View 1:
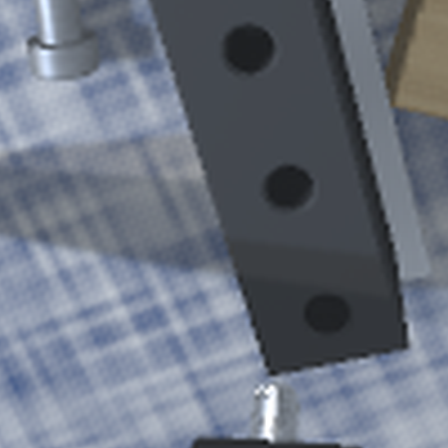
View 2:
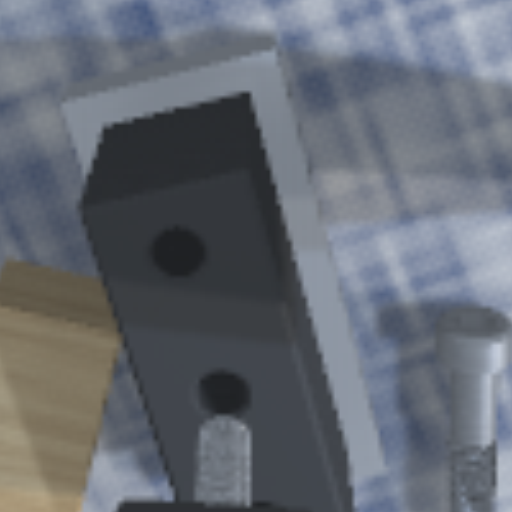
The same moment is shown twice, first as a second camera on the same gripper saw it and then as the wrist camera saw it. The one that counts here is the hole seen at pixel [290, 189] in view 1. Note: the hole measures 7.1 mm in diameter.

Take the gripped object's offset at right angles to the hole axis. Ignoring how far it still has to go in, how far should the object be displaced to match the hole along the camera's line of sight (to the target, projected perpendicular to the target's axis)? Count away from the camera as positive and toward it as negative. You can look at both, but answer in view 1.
-14.9 mm

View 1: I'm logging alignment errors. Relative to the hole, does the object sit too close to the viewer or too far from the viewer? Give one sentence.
It sits too far from the viewer.
